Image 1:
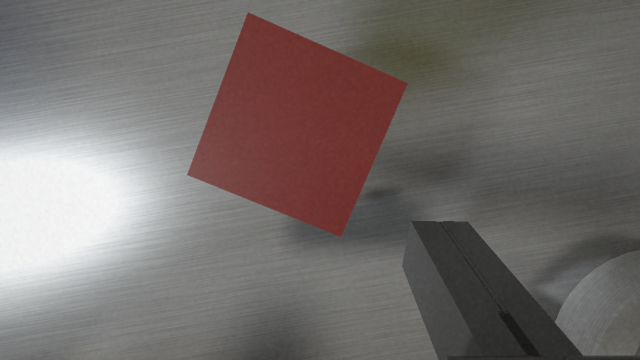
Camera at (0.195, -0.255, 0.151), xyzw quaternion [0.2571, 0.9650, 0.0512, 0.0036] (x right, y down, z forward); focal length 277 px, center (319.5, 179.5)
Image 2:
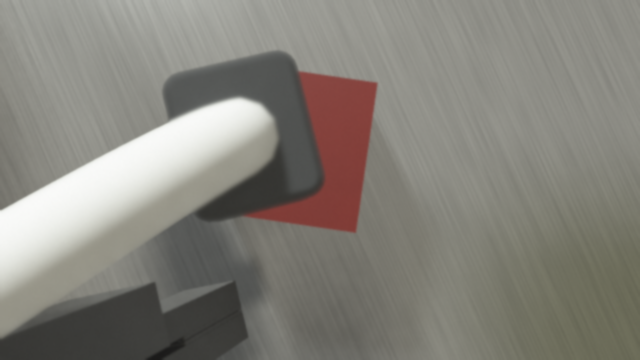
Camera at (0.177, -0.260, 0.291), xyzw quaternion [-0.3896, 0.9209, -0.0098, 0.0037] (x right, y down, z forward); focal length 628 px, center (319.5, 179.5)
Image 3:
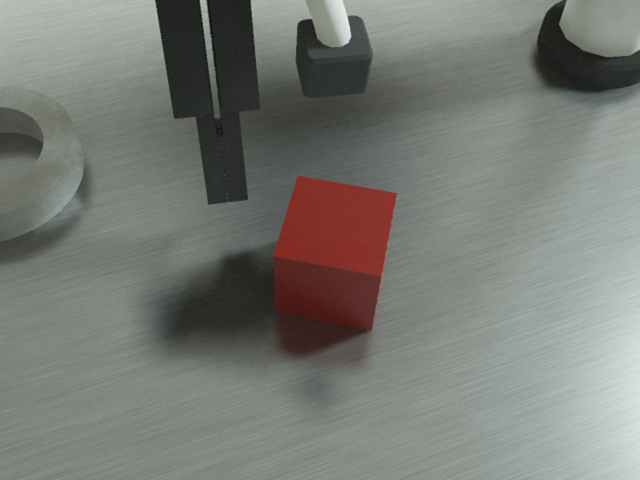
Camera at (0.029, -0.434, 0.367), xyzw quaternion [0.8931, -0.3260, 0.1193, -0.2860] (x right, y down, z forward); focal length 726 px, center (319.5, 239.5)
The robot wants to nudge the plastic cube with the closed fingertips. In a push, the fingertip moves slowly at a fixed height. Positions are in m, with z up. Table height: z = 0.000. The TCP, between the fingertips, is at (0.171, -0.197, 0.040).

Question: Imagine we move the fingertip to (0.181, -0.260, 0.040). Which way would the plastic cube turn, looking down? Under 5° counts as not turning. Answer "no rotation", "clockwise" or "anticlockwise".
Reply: anticlockwise
